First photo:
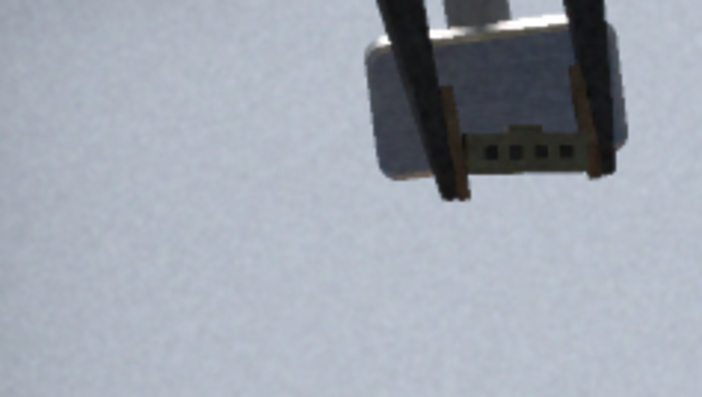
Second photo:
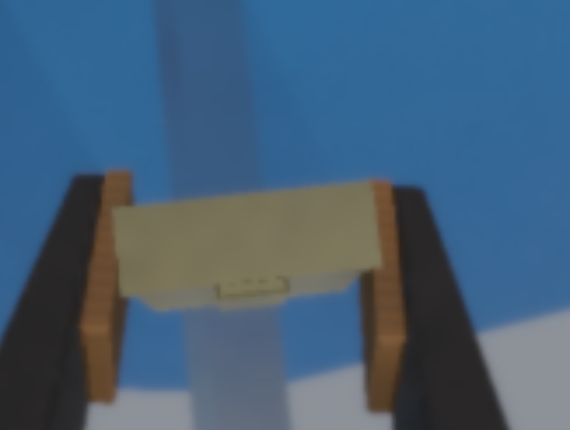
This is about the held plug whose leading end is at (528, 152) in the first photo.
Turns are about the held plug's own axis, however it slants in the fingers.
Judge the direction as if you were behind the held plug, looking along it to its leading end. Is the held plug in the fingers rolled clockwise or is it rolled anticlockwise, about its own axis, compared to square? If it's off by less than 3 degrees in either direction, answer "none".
anticlockwise
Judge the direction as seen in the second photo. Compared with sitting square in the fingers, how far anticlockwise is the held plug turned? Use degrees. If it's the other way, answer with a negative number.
8
